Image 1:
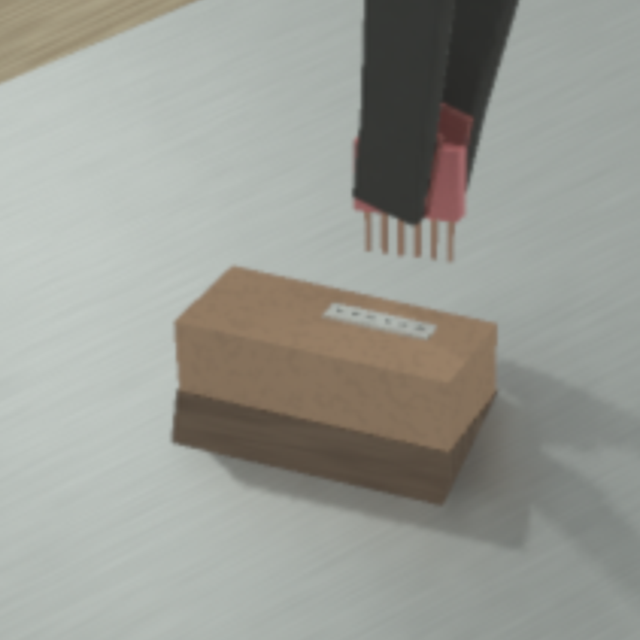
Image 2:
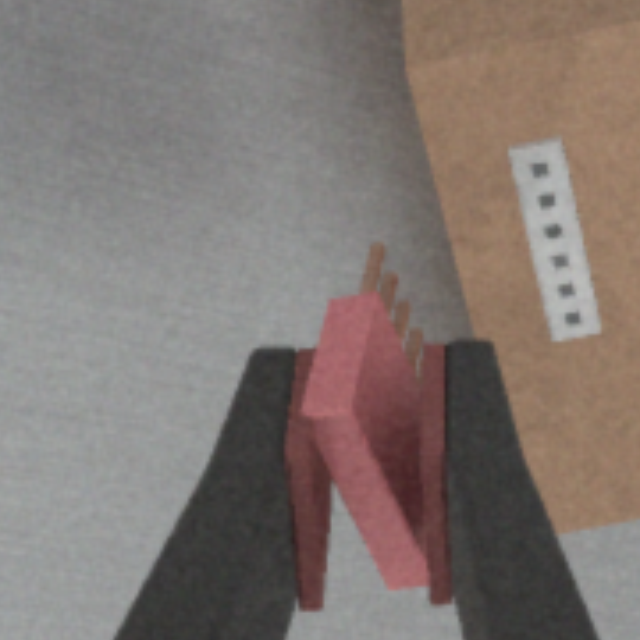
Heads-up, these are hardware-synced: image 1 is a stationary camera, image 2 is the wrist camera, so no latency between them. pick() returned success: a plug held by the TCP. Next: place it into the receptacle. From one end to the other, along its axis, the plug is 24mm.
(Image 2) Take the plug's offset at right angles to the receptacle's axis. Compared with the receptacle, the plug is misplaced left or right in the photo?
Left

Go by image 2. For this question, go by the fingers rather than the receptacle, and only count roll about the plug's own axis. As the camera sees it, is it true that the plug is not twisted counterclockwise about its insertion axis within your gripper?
No

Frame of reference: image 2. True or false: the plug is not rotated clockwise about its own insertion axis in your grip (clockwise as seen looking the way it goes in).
True

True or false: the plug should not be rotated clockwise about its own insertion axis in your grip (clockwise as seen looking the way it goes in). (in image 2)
False

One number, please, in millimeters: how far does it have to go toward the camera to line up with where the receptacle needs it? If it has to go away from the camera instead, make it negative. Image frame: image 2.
+1 mm

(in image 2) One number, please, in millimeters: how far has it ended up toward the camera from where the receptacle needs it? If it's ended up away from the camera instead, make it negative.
-1 mm

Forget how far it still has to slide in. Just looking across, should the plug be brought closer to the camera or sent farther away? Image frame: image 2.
closer

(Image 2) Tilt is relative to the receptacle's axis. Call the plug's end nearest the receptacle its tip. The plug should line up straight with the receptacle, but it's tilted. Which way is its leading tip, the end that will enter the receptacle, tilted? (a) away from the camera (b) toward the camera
b

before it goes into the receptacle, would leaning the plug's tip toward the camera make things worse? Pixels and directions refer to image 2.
yes

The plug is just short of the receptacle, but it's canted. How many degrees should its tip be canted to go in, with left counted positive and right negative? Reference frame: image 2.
+10°

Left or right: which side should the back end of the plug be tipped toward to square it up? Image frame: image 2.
Right

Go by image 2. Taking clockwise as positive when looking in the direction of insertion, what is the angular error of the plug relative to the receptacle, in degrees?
-6°

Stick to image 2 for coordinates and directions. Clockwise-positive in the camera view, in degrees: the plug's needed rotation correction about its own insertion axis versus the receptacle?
6°
